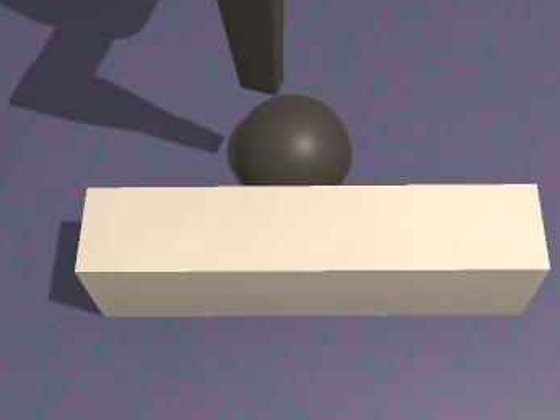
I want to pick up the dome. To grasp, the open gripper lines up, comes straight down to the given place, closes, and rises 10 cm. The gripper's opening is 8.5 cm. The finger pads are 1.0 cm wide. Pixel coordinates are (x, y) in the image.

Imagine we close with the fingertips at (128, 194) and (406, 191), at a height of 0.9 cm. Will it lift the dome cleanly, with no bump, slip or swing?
No
